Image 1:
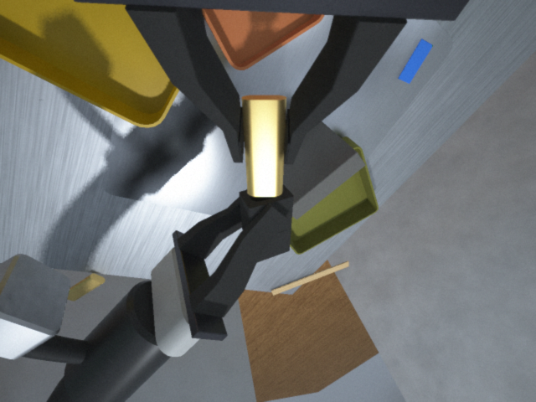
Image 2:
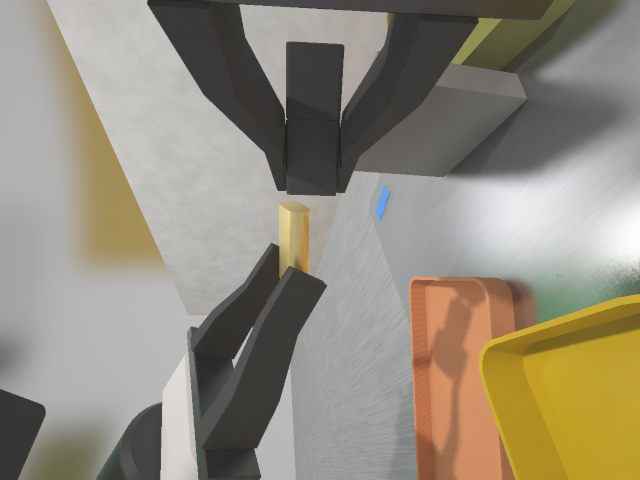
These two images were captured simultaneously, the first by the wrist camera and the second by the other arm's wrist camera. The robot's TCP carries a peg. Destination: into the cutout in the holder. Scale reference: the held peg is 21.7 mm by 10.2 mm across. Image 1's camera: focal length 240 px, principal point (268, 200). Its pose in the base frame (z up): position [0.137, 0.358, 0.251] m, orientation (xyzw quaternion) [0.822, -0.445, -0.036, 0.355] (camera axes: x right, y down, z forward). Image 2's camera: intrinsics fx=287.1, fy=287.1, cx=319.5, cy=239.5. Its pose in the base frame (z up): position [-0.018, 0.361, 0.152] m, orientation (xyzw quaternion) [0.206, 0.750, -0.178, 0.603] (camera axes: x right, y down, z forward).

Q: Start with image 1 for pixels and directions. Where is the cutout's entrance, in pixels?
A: (266, 194)
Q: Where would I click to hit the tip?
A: (264, 191)
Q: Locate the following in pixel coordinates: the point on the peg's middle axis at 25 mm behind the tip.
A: (264, 154)
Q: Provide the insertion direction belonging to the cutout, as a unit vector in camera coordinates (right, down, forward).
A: [0.00, 0.80, 0.59]
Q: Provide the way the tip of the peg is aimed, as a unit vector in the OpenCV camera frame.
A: [0.00, 0.80, 0.59]
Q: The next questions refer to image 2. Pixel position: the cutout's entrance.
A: (311, 188)
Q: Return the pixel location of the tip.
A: (294, 206)
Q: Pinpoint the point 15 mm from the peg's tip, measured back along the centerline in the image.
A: (293, 237)
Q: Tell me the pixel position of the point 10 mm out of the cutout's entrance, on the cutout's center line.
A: (310, 209)
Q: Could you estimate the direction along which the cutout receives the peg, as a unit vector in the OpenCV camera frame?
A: [0.04, -0.94, -0.35]
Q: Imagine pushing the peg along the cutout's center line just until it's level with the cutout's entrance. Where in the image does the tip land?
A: (294, 189)
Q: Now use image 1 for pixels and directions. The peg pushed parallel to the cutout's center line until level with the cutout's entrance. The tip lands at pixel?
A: (265, 201)
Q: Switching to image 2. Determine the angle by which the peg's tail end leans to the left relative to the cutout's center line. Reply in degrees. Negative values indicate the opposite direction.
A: 0
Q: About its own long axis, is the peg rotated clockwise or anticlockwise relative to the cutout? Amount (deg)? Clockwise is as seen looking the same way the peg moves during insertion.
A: clockwise, 25 degrees
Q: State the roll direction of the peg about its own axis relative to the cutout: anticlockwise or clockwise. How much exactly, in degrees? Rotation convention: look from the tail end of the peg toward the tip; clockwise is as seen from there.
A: clockwise, 25 degrees
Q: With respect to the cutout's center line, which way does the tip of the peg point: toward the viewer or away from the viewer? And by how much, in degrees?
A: 0 degrees
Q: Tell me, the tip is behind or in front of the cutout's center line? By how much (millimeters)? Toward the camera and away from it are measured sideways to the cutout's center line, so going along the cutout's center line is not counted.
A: in front, 3.9 mm
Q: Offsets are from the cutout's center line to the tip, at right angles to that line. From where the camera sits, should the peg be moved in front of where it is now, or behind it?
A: behind
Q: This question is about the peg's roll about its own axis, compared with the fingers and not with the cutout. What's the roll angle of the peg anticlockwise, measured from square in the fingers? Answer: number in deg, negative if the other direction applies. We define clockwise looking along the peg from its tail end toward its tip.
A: 0
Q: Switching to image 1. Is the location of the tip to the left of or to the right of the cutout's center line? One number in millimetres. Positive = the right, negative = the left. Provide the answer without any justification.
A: -0.7
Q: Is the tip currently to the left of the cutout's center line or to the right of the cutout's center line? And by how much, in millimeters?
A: left, 0.7 mm
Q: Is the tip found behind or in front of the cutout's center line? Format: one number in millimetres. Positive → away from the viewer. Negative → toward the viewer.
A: -8.6
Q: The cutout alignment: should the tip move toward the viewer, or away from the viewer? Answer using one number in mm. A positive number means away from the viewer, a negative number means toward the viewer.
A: 8.6
